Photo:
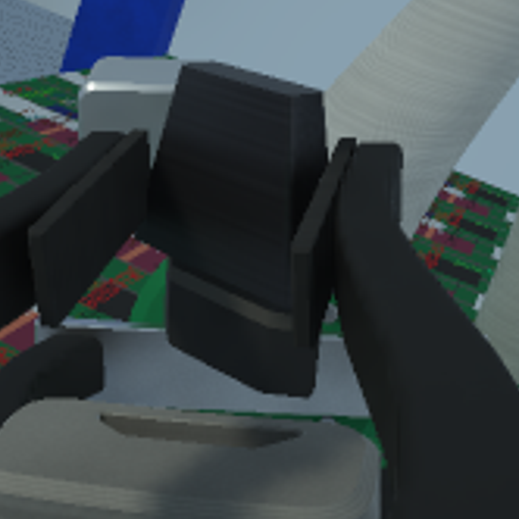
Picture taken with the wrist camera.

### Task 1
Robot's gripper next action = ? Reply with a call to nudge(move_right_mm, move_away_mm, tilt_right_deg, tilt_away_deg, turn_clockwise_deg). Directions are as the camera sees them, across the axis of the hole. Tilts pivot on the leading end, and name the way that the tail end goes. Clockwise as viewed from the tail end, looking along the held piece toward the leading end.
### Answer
nudge(-5.0, 1.3, -6, 1, -31)
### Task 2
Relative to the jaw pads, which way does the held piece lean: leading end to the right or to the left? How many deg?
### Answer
6.5° left
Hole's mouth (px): x=193, y=431
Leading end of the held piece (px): x=223, y=364
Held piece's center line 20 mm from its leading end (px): x=234, y=232
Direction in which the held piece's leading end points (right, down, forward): [-0.14, 0.97, 0.21]
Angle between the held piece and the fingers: 95.6°
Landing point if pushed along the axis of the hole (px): x=227, y=433
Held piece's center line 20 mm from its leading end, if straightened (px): x=218, y=231
